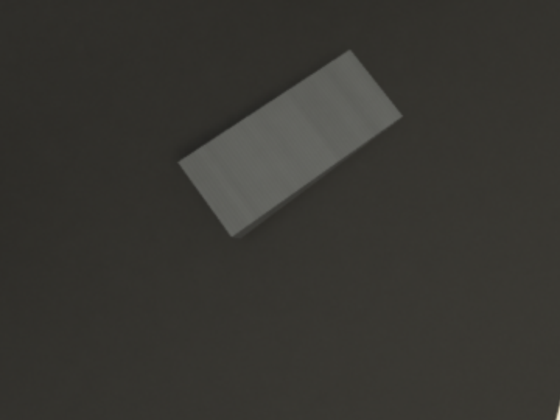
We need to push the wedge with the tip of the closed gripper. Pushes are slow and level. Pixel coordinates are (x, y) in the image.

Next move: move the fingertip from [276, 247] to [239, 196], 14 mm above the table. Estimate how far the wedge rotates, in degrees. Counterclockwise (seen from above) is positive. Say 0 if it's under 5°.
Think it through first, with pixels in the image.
In the image, it goes mostly up.
The center of mass is at [274, 155].
The push's line passes left of the center of mass.
Pushing up, left of the center of mass, turns it clockwise.
Answer: -20
